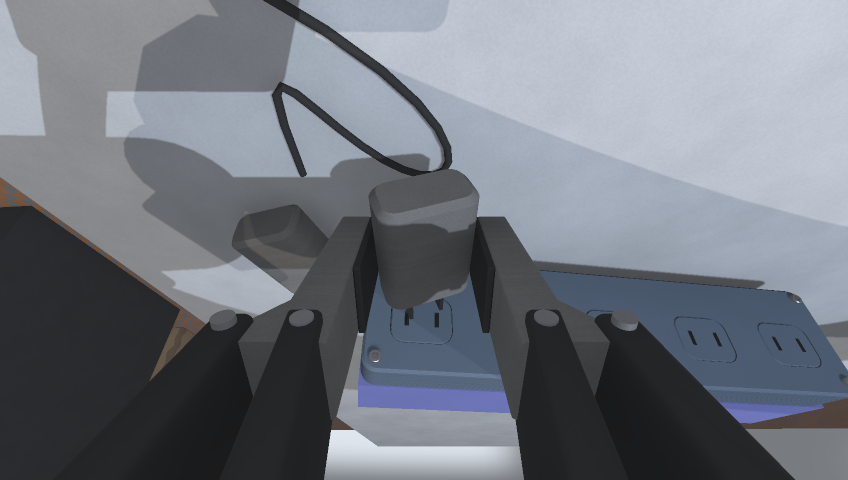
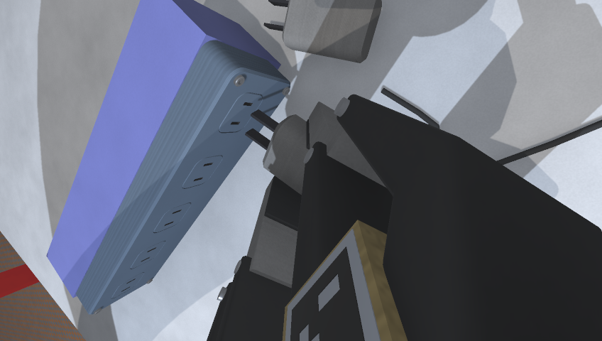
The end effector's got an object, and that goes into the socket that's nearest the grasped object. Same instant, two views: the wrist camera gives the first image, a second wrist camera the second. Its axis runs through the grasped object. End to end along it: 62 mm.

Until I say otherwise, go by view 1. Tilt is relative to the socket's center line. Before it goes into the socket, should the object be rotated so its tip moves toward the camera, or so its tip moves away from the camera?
It should be rotated so its tip moves away from the camera.
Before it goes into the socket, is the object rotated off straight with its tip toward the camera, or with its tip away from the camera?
It's rotated with its tip toward the camera.
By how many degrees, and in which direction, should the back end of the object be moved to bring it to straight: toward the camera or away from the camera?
6°, toward the camera
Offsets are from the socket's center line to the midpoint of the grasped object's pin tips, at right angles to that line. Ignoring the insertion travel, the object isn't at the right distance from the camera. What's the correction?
Bring it closer to the camera.
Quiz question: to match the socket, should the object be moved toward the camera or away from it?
Toward it
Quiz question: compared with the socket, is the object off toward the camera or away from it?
Away from it
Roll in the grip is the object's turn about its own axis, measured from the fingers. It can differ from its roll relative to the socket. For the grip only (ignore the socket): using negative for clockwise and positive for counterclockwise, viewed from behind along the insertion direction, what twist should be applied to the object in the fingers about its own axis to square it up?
-20°
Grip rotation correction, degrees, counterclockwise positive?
-20°
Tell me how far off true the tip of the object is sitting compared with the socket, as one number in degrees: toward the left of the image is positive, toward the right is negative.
-10°
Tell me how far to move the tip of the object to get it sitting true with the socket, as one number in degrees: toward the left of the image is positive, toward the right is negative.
10°
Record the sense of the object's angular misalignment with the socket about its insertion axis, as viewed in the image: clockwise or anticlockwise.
anticlockwise
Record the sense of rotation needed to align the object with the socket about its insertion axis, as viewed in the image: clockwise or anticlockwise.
clockwise
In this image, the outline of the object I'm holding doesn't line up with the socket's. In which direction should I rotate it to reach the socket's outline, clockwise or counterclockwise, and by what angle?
Clockwise, 20°.
